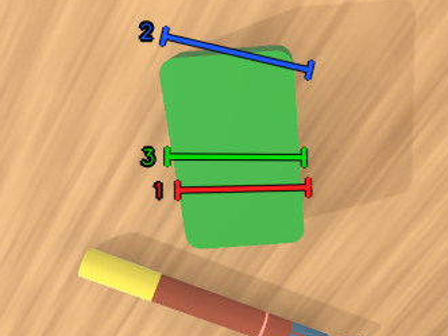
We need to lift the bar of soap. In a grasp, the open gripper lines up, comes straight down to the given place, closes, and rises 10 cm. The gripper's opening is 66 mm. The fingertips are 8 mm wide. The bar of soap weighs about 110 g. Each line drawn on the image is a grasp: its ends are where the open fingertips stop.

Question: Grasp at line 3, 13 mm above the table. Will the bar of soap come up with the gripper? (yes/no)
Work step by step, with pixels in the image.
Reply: Open fingertips: (167, 156) and (304, 157)
Way in: clear.
The fingers overlap it by 13 mm from their tips.
Width at the pads: 58 mm
Once gripped, the pads press on it head-on.
Weight: about 110 g
Center of mass: (238, 149), 4 mm horizontally from the middle of where it's gripped
The pads can hold that.
Answer: yes
